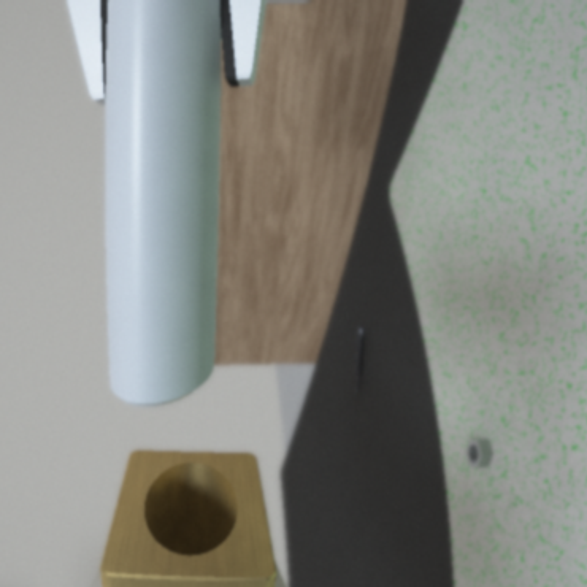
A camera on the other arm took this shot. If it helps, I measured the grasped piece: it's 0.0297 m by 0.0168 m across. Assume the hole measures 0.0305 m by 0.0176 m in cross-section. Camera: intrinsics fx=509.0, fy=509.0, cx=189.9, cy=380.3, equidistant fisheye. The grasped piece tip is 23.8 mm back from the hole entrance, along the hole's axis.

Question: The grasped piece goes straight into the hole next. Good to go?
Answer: No. Twist the grasped piece 12° anticlockwise, as seen from its rear end. Move the grasped piece 5.0 mm to the right and 4.7 mm nearer to the camera. Then slide it straight in.
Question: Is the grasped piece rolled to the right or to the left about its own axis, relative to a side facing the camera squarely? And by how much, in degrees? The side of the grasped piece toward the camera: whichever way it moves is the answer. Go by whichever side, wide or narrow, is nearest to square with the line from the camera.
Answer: Left, 16°
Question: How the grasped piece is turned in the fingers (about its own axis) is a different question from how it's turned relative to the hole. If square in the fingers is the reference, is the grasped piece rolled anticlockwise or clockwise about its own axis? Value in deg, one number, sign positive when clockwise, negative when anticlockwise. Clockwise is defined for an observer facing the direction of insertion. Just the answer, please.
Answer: 0
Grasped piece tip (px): [164, 376]
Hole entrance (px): [191, 503]
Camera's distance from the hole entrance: 9.7 cm
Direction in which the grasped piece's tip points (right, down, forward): [-0.01, 0.93, 0.36]
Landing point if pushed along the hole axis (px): [165, 489]
